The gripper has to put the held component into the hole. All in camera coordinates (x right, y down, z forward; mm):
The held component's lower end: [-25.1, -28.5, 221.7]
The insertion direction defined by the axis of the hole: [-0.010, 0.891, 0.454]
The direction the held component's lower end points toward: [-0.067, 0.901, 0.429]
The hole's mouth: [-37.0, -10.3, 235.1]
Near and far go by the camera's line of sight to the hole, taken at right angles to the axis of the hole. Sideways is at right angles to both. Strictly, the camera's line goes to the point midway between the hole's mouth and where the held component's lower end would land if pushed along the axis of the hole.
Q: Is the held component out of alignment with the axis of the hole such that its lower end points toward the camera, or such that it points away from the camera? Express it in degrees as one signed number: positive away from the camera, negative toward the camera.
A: -1.0

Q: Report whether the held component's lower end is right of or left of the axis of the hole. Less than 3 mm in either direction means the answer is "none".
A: Right

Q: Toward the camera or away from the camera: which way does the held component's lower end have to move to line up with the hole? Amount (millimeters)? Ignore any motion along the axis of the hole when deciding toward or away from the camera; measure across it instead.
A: 5.3 mm away

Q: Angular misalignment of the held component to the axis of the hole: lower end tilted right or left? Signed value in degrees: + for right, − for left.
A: -3.4
